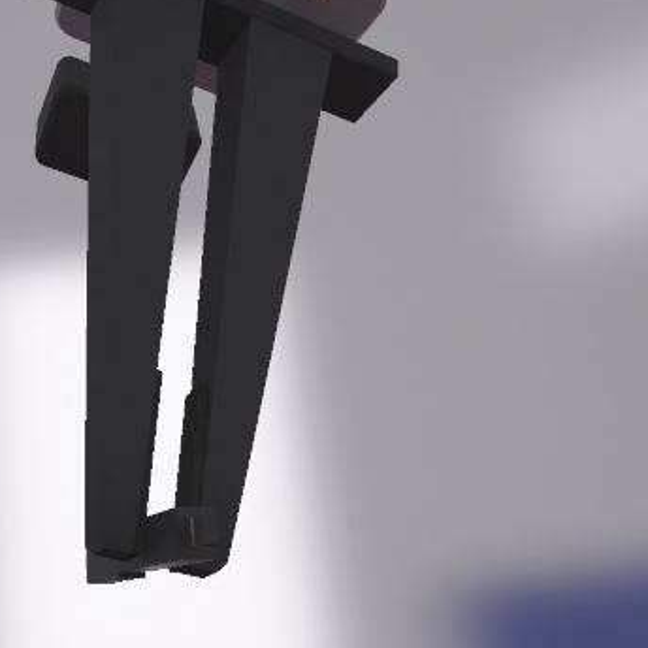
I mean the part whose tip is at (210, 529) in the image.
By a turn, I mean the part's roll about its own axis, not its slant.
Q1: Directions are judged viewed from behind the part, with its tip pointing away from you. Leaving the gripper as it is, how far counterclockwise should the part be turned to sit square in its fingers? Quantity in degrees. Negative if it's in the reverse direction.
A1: 13.2
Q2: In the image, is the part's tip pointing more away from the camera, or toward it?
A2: toward
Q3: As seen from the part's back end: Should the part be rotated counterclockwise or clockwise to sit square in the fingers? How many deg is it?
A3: counterclockwise, 13.2°
